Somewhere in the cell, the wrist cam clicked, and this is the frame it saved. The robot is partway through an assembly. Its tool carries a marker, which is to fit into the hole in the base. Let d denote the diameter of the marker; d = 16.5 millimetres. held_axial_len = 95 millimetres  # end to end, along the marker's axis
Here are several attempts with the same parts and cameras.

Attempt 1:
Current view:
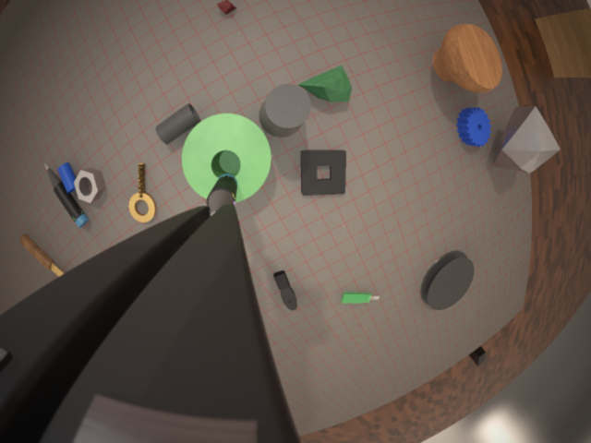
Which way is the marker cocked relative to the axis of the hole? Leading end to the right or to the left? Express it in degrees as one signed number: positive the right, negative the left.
-5
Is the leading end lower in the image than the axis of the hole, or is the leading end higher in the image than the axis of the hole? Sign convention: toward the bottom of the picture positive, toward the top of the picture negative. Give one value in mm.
14.5
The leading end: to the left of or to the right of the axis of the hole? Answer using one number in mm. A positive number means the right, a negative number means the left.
1.0
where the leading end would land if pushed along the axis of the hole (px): (228, 183)

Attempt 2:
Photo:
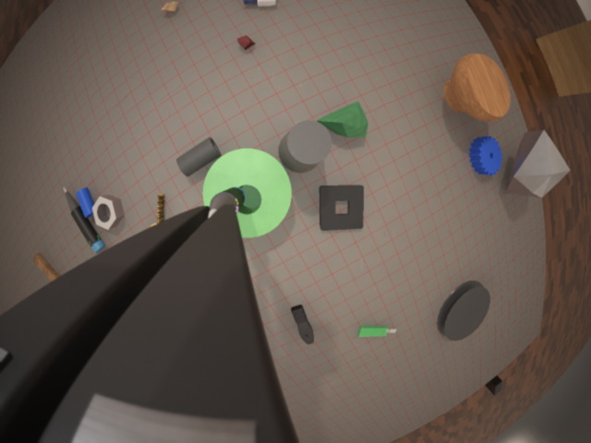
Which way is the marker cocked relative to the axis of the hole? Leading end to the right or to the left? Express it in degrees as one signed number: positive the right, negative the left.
-3
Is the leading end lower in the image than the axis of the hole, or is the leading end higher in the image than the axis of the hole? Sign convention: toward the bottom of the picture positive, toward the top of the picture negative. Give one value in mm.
-2.6
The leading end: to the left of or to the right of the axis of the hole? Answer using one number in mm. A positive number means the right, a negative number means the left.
-8.5
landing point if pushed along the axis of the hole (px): (236, 196)

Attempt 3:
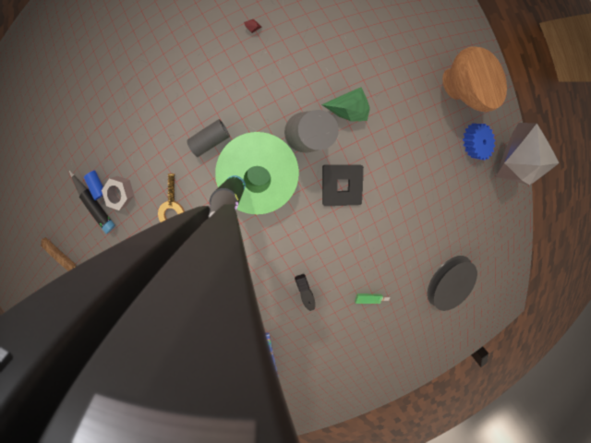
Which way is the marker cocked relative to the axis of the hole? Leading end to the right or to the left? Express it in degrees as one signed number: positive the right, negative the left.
-2
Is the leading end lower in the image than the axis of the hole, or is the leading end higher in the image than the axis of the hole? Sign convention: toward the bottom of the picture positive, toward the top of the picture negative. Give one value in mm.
0.7
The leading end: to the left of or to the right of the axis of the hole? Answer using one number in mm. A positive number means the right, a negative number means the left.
-16.5
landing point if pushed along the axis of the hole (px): (238, 181)

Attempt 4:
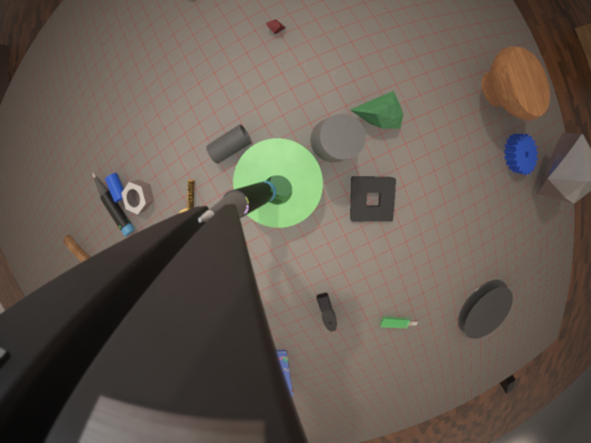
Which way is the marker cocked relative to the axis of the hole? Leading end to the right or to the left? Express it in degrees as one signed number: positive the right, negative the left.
8
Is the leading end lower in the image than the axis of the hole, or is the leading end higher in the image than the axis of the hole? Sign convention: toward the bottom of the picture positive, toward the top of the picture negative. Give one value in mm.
-0.2
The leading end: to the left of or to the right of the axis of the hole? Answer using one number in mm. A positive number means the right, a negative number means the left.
-7.6
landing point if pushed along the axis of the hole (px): (267, 189)

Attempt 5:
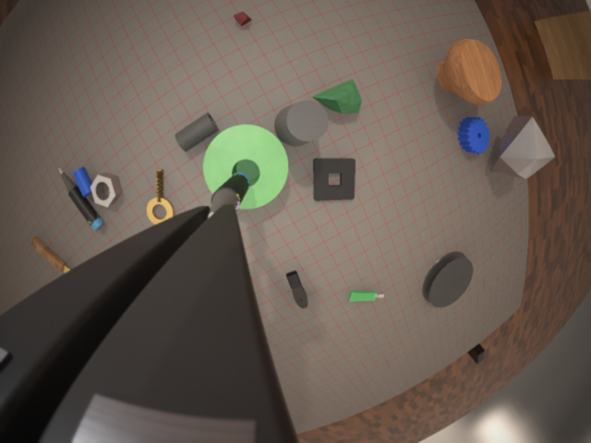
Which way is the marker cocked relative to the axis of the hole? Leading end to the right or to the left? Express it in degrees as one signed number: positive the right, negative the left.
3
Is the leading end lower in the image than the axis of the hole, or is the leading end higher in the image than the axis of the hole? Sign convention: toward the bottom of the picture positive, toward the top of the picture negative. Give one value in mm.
4.8
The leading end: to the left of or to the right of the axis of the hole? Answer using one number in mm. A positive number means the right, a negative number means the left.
-3.5
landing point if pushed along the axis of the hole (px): (241, 179)

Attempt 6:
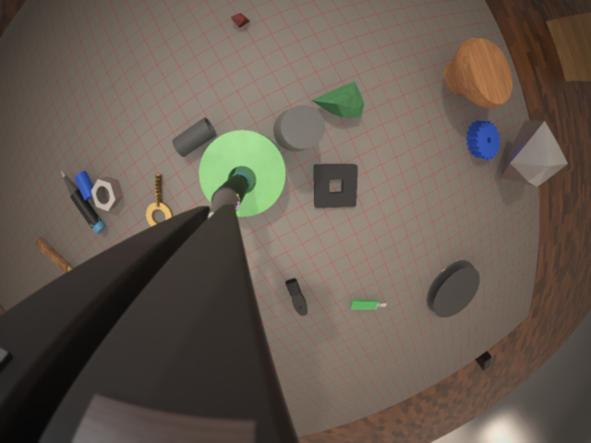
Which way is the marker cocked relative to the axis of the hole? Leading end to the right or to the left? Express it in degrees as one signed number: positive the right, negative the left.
0
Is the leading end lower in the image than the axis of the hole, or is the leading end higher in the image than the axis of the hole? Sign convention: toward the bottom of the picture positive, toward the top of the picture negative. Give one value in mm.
0.0
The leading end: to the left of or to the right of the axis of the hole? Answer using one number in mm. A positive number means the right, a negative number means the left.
0.0
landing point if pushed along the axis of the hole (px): (241, 180)

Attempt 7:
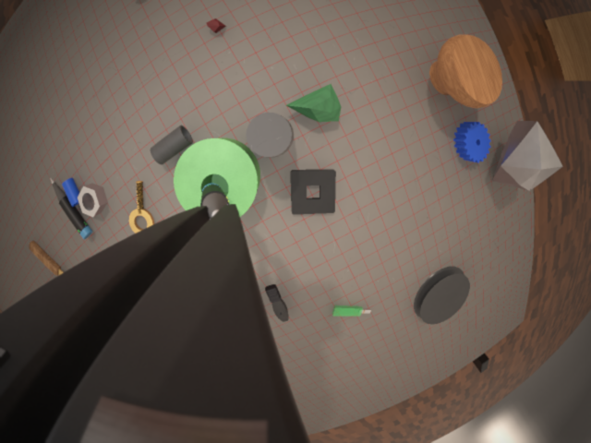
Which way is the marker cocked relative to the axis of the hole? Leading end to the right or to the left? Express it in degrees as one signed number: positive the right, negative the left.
-16
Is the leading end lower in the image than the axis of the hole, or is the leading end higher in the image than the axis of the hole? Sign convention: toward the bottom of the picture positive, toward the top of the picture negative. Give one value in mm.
2.0
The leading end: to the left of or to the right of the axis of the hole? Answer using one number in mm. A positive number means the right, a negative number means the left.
0.3
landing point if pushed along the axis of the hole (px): (215, 190)

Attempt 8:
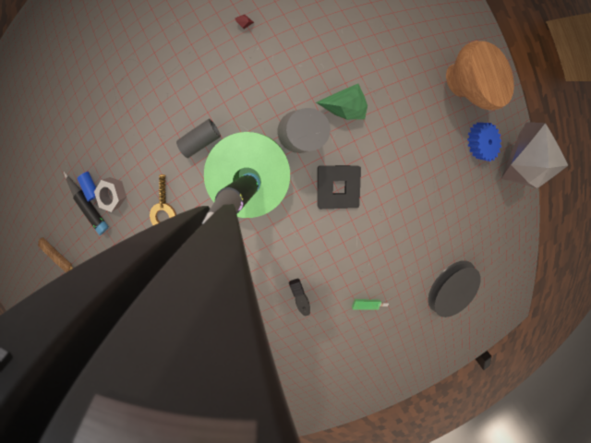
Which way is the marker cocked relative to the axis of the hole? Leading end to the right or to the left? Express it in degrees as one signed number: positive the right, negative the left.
6
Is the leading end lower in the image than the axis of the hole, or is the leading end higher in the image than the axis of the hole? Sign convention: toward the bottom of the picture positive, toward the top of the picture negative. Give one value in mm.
-0.8
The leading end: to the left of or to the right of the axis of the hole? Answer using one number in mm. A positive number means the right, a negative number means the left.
4.1
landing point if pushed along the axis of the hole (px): (251, 180)
